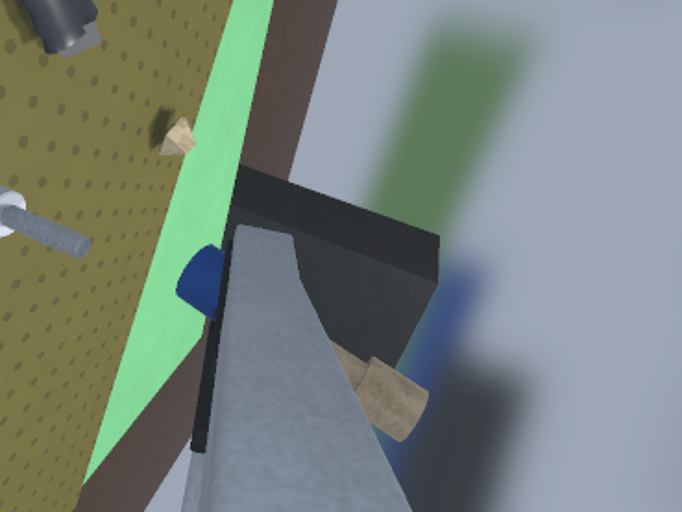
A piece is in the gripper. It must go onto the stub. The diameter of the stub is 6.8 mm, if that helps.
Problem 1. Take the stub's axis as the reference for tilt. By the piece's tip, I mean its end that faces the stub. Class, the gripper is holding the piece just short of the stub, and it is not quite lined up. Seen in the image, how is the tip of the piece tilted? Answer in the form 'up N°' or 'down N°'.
up 10°

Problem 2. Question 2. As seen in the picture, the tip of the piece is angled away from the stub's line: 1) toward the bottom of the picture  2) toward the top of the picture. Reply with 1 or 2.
2

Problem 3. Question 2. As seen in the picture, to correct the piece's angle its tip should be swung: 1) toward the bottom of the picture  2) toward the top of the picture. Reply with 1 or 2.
1

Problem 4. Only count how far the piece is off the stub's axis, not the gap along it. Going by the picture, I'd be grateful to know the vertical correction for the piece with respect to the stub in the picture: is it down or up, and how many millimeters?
Down, 6.8 mm

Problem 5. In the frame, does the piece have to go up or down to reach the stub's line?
It has to go down in the frame.

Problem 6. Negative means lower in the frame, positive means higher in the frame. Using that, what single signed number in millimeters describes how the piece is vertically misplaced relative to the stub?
+6.8 mm

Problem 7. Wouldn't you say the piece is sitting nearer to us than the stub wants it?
No

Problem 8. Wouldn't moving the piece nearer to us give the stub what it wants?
Yes
